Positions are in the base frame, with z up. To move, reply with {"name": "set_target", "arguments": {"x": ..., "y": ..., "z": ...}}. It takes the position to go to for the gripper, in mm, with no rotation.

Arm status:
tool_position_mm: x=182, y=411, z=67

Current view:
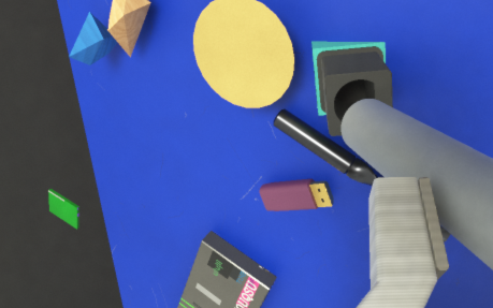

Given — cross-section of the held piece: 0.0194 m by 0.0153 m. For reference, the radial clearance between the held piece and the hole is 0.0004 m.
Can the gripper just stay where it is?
{"name": "set_target", "arguments": {"x": 182, "y": 411, "z": 67}}
